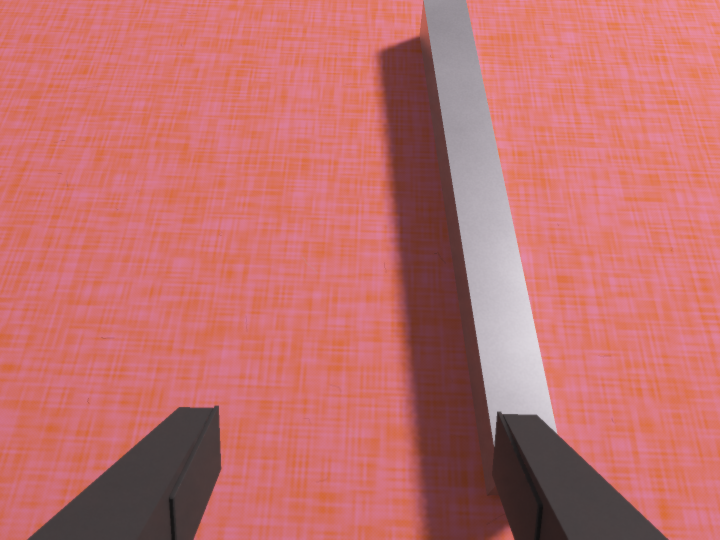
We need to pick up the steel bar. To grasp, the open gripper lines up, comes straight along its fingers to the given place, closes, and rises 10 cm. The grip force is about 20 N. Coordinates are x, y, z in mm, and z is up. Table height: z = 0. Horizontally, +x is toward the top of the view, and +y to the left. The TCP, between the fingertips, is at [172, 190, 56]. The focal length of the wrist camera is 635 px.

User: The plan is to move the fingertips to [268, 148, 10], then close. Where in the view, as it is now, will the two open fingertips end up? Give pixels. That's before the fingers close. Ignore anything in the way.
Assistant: [392, 203] and [559, 206]

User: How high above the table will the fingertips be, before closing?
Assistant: 10 mm

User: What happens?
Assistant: It's held firmly, and lifts cleanly.

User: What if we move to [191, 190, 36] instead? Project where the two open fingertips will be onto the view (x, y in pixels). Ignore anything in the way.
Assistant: [242, 384] and [471, 388]

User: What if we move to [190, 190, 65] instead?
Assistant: [221, 342] and [494, 348]

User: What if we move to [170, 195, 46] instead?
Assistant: [204, 457] and [464, 462]
